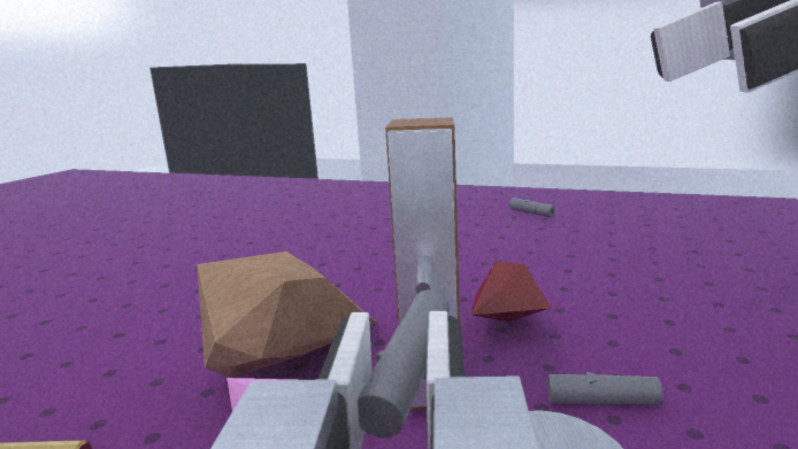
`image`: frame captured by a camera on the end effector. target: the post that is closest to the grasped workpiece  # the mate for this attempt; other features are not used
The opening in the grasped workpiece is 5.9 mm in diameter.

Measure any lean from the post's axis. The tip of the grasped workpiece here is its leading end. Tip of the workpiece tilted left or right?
Right
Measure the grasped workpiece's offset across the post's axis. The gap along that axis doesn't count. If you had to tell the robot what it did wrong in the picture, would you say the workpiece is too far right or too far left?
I'd say it's too far right.
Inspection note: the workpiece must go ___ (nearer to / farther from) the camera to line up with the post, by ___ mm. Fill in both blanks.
Farther from, 1.1 mm
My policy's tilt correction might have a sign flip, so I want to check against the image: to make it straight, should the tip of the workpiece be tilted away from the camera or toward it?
The tip should be tilted away from the camera.
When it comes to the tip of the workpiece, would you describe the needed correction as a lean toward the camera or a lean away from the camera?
Away
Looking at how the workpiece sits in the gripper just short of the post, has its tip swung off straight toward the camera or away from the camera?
Its tip has swung 7° toward the camera.
